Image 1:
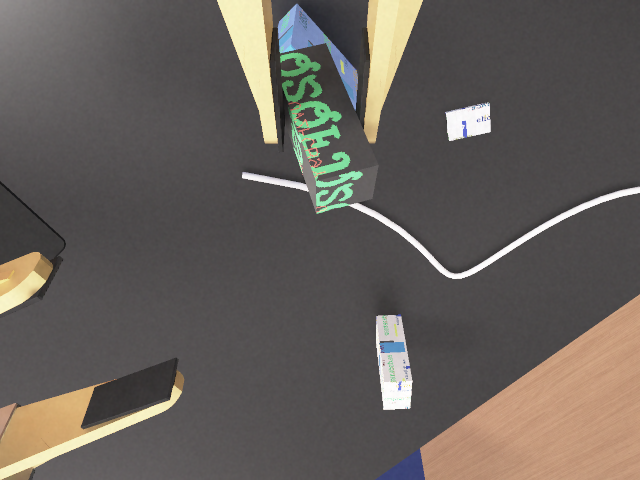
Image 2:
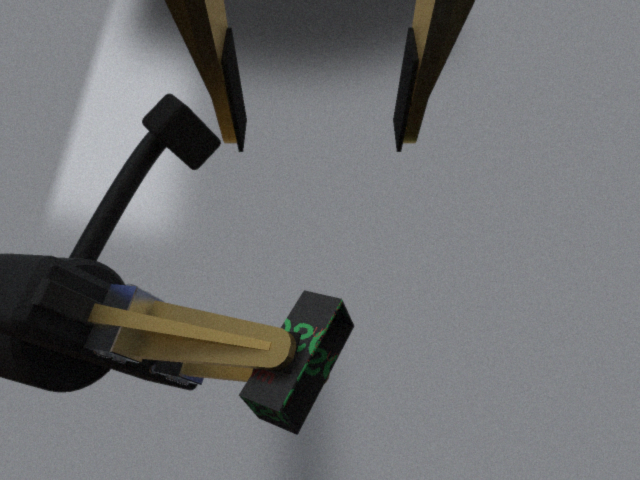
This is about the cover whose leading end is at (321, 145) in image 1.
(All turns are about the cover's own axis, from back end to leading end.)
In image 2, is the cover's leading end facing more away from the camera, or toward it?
Toward
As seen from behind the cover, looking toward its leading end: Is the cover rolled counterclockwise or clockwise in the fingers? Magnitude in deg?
Counterclockwise, 17°
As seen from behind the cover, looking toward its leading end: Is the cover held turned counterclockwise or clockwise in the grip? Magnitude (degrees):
Counterclockwise, 17°
